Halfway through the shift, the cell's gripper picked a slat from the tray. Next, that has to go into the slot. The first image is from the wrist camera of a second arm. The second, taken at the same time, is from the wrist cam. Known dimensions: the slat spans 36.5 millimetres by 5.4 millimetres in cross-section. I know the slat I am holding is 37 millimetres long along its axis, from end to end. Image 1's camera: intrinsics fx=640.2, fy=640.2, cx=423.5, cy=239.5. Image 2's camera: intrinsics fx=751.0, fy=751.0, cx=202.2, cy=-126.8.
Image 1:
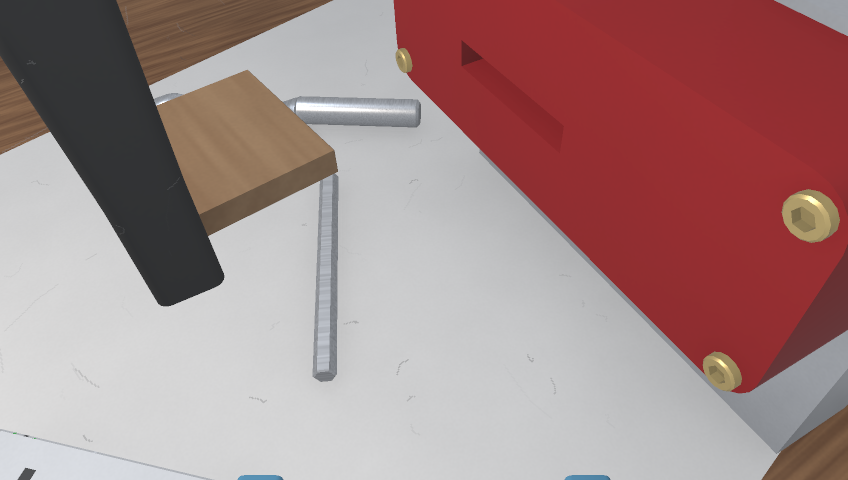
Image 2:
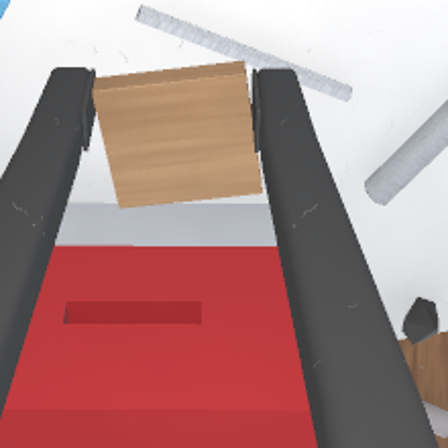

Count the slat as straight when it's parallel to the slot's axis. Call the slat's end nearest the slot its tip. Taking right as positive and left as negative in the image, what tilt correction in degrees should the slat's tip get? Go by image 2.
-8°

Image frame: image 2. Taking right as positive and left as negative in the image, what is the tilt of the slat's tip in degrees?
8°

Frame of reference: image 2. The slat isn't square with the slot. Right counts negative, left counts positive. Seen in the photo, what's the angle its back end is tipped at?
8°

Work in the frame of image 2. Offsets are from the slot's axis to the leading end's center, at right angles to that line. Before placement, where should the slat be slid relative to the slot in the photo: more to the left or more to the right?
It should be slid more to the left.

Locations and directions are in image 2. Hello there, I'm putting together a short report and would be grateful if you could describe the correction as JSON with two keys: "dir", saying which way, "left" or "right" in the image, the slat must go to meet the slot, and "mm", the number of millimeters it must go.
{"dir": "left", "mm": 16.0}

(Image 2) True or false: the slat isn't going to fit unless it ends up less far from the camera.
False
